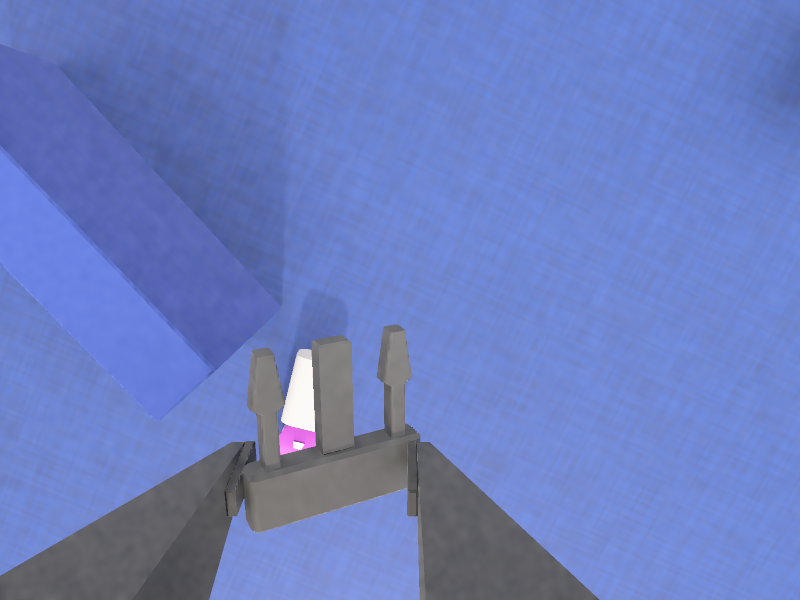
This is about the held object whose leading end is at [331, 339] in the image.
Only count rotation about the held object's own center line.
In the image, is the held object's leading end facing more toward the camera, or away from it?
toward
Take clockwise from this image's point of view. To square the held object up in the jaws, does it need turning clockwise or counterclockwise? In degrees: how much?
clockwise, 28°
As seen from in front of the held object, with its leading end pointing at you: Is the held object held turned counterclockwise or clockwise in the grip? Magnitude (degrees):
counterclockwise, 28°
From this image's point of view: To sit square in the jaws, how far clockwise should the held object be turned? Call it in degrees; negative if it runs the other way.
28
